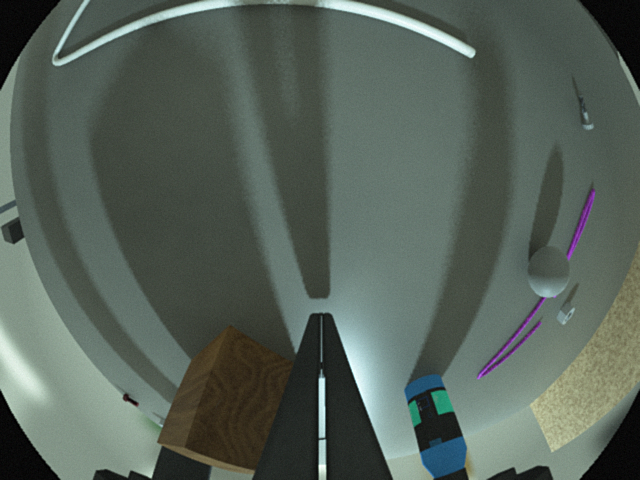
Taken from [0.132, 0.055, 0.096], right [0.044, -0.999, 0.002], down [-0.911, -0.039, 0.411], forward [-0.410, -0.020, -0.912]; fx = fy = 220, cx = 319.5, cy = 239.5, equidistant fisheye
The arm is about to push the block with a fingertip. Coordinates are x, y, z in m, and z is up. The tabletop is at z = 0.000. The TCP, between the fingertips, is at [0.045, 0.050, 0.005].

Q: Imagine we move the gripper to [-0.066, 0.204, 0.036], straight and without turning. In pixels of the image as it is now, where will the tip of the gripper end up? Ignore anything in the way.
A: [157, 395]

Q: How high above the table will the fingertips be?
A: 0.036 m

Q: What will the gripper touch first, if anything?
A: The block
